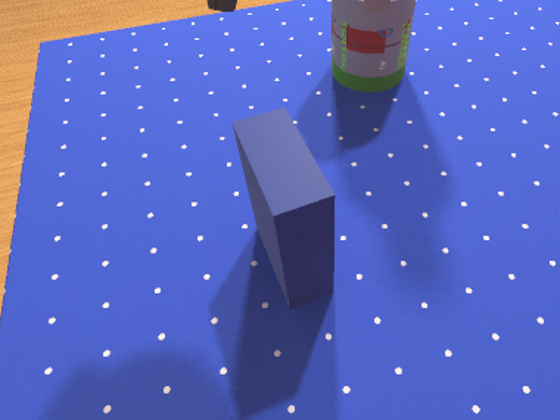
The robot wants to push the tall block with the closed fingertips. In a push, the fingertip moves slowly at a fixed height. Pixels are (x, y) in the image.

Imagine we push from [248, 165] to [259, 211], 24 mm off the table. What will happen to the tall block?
It slides, and turns counterclockwise by about 5° (seen from above).

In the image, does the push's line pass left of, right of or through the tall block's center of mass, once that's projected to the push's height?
Left of it

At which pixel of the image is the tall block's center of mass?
[287, 215]

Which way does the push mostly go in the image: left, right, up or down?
down
